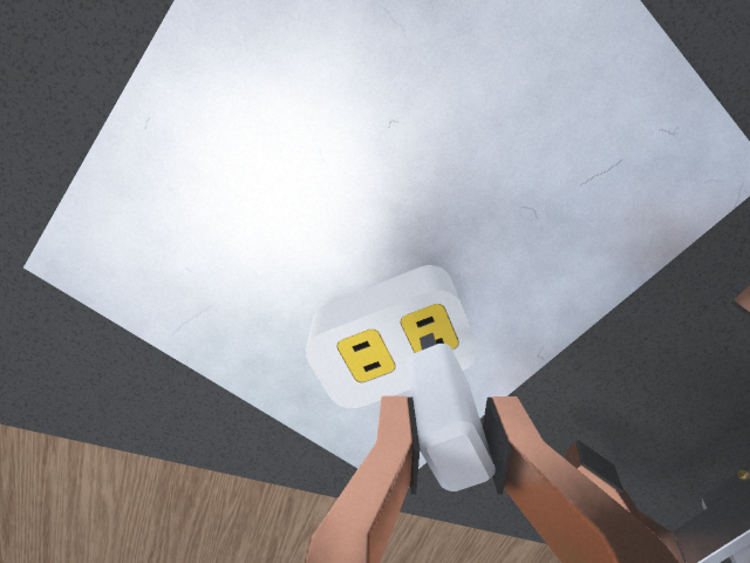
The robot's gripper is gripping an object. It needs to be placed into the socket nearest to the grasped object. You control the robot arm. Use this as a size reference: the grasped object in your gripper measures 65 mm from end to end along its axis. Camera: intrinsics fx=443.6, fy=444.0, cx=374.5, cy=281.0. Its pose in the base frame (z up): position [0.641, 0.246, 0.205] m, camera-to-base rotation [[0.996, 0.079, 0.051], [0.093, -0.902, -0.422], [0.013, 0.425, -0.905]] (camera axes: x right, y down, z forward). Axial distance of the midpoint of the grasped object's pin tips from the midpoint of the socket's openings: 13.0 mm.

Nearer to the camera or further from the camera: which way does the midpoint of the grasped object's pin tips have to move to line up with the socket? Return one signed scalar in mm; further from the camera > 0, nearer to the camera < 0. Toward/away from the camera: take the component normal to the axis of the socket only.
1

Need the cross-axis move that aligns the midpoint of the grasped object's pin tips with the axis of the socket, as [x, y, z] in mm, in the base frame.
[0.8, -0.7, 0.0]

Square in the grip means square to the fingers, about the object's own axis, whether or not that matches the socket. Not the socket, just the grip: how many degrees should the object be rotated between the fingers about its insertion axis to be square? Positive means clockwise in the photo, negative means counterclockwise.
27°

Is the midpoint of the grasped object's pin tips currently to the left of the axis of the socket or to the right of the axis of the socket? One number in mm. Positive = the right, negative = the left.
-1

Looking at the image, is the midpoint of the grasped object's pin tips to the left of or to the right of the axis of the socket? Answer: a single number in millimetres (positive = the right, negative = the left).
-1

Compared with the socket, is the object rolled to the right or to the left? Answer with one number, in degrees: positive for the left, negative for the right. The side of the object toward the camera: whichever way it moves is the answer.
2

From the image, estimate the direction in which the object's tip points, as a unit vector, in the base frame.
[0.01, 0.00, -1.00]

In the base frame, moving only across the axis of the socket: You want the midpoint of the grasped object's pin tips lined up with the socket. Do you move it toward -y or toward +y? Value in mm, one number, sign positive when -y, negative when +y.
1

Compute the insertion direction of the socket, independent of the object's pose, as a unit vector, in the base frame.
[0.00, 0.00, -1.00]

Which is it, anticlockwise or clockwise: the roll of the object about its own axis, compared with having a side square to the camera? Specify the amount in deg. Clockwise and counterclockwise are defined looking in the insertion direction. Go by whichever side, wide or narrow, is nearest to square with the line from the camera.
12° anticlockwise

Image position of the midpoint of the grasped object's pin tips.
(432, 347)

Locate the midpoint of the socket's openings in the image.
(430, 332)

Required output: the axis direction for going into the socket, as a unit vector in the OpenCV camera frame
[-0.01, -0.42, 0.91]

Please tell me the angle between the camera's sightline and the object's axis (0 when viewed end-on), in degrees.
34

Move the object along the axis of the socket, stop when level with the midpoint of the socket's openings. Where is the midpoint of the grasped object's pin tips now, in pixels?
(428, 331)

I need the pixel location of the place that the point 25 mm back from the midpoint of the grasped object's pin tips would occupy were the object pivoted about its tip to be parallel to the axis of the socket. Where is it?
(440, 383)
